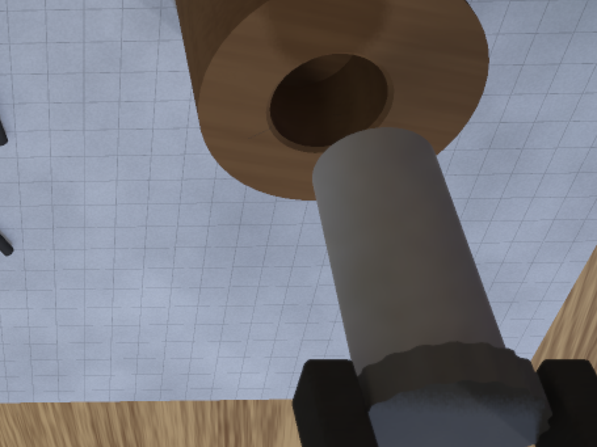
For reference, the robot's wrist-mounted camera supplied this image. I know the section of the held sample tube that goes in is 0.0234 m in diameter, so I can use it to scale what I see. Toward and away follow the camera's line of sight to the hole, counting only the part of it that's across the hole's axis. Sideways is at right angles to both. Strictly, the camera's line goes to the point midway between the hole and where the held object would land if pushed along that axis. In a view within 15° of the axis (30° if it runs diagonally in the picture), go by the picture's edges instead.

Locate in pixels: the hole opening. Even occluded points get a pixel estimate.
(329, 105)

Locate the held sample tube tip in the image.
(372, 167)

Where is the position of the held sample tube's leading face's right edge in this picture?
(427, 151)

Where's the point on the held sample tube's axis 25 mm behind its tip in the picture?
(400, 266)

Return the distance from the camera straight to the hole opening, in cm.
20.4 cm

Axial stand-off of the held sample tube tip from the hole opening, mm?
25.3 mm

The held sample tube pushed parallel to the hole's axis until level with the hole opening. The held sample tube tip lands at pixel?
(341, 92)

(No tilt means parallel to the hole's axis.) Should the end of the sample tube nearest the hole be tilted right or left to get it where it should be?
left

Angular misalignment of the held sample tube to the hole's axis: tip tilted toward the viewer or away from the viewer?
toward

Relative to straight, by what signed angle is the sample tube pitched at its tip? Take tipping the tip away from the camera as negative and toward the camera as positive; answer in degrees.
+2°

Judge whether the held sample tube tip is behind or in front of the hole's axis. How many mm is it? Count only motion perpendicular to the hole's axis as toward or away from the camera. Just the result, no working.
2.2 mm in front

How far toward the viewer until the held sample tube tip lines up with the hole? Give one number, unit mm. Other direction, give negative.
-2.2

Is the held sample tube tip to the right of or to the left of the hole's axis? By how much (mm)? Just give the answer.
3.3 mm right
